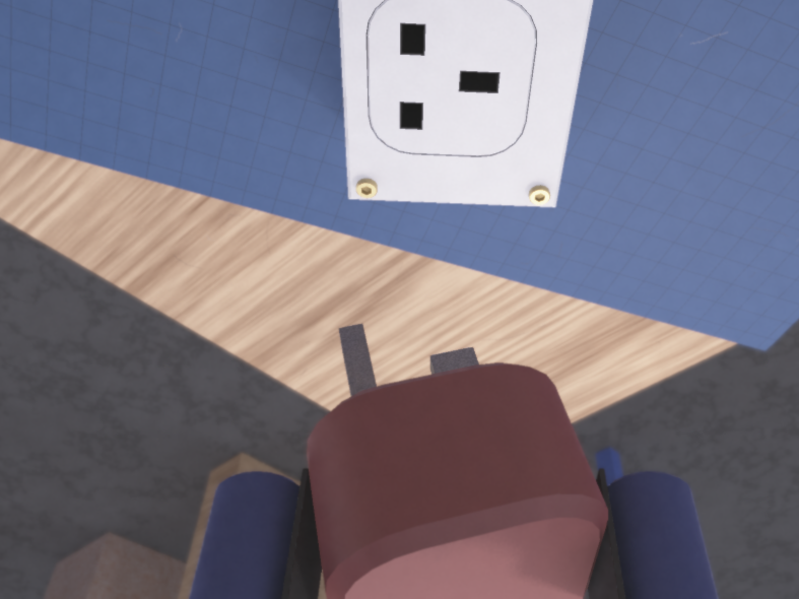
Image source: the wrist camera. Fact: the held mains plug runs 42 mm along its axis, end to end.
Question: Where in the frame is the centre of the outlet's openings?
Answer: [449, 80]
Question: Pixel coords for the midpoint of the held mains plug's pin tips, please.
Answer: [410, 364]
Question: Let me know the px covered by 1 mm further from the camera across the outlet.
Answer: 3.5
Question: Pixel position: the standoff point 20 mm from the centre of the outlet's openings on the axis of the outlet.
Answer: [449, 125]
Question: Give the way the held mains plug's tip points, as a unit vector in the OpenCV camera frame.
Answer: [-0.25, -0.67, 0.70]
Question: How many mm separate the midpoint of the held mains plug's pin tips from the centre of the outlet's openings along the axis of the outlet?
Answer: 84.4 mm
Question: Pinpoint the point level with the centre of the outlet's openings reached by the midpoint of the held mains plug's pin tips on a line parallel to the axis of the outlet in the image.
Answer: [423, 105]
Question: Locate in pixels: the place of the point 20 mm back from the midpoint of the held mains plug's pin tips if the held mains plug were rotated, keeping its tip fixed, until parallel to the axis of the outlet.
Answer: [404, 464]
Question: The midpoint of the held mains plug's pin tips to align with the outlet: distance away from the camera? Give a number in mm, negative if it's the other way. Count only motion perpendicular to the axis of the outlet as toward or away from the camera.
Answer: -7.6
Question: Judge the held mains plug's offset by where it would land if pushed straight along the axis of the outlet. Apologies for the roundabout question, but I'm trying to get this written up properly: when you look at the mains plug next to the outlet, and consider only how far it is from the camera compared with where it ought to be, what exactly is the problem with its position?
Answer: It's too far from the camera
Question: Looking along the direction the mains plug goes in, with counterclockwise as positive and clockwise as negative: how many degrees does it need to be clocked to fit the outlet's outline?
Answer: -3°
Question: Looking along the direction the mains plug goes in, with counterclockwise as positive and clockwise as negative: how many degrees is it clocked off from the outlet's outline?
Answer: 3°
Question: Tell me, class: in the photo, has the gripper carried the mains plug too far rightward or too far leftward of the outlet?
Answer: It has carried it too far leftward.
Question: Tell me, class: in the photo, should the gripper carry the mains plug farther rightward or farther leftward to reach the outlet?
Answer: It should carry it farther rightward.
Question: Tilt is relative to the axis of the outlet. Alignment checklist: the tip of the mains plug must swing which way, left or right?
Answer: right
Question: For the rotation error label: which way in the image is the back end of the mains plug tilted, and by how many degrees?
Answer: Right, 15°
